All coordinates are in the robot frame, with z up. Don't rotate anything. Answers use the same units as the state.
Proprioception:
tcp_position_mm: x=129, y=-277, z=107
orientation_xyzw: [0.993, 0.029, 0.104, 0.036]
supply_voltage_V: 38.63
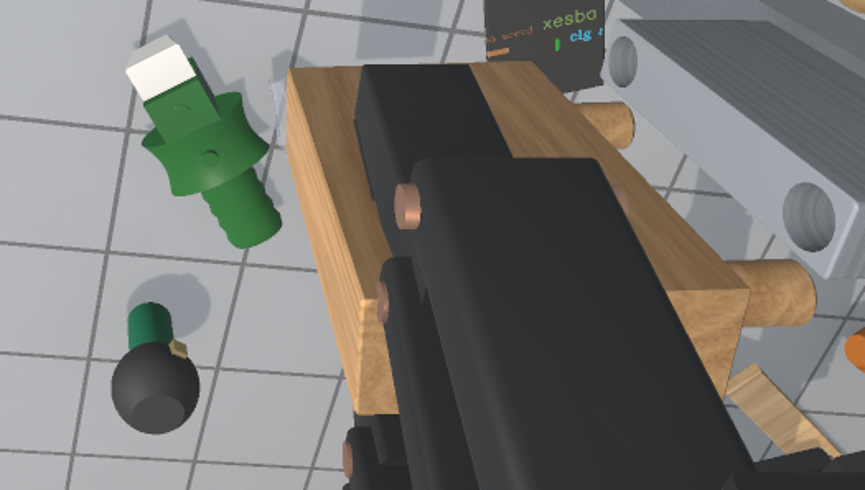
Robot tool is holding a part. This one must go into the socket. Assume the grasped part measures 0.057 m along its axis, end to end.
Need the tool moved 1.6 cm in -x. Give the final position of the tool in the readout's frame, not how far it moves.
x=113, y=-277, z=107
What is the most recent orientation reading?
[0.993, 0.029, 0.104, 0.036]
